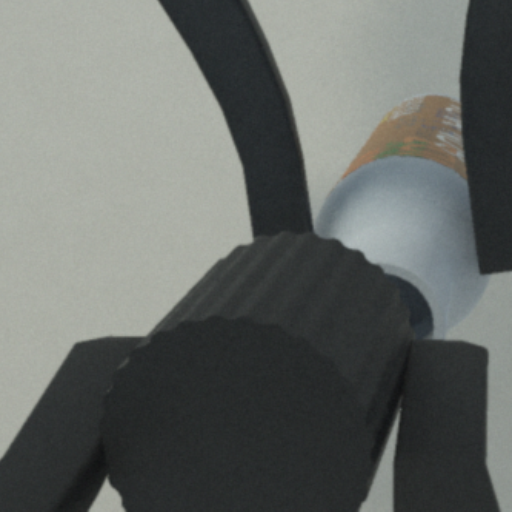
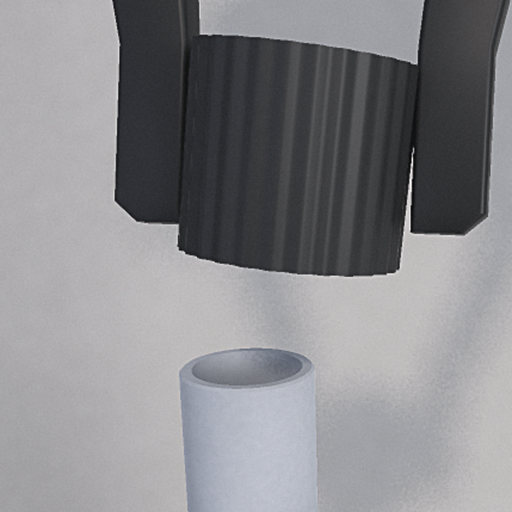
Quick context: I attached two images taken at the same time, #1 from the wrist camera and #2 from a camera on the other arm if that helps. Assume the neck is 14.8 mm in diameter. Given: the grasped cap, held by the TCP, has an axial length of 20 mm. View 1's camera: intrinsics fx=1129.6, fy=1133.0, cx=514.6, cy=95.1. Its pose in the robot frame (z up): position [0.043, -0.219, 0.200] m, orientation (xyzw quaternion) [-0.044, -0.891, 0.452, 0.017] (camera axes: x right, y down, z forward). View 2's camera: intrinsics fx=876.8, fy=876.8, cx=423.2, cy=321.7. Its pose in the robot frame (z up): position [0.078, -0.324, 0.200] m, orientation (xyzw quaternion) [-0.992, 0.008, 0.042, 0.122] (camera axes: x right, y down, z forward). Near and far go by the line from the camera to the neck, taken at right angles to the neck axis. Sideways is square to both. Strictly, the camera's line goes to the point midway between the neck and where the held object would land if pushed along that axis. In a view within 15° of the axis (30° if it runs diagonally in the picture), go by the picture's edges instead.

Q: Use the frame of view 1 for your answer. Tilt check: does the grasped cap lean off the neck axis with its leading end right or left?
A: right
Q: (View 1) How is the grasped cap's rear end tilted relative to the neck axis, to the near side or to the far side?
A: far side
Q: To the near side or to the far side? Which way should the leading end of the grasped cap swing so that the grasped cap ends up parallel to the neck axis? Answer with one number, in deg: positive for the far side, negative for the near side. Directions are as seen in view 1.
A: 7
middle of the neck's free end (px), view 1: (378, 326)
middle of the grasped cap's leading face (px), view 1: (301, 341)
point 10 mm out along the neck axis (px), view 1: (368, 358)
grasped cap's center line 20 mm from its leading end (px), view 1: (236, 446)
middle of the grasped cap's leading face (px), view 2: (290, 256)
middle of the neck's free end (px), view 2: (247, 367)
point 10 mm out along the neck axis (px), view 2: (243, 279)
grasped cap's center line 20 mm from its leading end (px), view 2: (308, 56)
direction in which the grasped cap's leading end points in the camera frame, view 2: [-0.12, 0.97, 0.19]
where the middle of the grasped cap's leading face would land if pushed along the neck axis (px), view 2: (294, 378)
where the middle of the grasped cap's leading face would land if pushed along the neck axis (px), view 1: (322, 300)
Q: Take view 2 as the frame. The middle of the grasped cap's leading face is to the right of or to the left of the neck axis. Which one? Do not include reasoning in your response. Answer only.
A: right
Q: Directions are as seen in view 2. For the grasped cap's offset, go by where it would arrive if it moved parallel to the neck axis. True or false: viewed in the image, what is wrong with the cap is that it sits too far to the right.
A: True
